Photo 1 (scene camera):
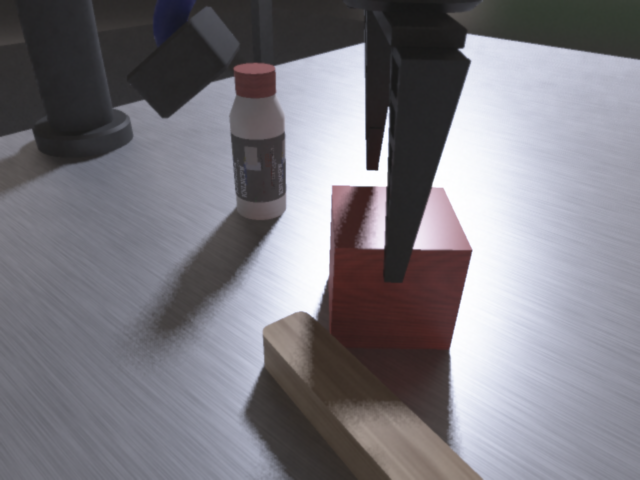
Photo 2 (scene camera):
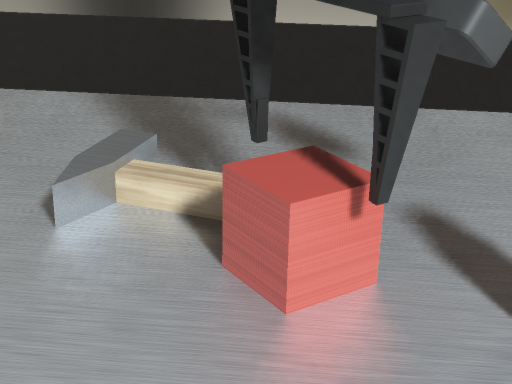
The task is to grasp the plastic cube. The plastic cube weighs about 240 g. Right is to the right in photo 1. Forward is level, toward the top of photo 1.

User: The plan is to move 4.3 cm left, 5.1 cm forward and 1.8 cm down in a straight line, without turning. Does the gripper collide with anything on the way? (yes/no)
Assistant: yes
